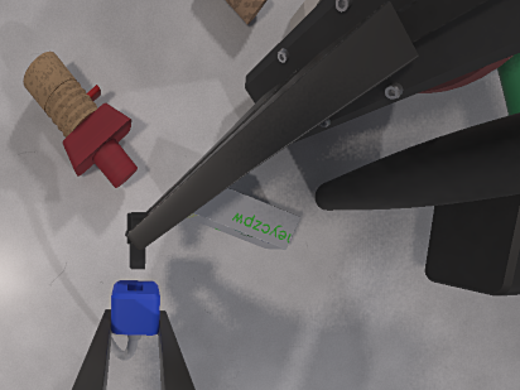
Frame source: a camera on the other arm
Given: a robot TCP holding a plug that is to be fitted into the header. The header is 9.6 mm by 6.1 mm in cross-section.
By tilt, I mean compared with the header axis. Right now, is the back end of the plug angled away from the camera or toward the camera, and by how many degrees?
Away from the camera, 10 degrees

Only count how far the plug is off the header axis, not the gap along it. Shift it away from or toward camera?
Toward
